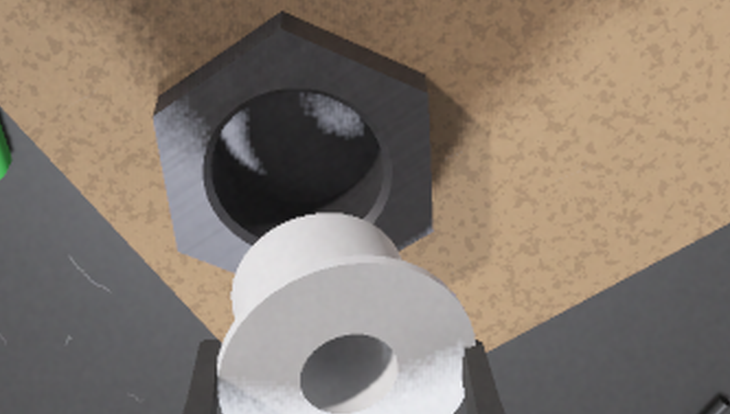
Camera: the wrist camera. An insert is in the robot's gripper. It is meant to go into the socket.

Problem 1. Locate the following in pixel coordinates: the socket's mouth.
[297, 176]
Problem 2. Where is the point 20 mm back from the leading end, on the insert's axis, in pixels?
[345, 363]
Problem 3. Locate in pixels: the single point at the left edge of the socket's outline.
[210, 175]
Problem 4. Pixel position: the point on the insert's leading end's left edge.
[231, 298]
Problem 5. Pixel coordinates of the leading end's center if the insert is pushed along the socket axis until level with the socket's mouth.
[318, 230]
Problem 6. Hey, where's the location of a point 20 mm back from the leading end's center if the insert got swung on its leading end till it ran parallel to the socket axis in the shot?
[319, 365]
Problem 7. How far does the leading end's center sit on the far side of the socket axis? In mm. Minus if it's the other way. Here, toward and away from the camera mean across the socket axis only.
11
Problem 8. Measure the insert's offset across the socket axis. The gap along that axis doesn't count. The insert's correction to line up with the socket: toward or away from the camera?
Toward
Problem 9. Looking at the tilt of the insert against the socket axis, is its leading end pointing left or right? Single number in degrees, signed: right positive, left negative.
-11
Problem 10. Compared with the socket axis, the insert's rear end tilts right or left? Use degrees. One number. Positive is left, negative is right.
-11
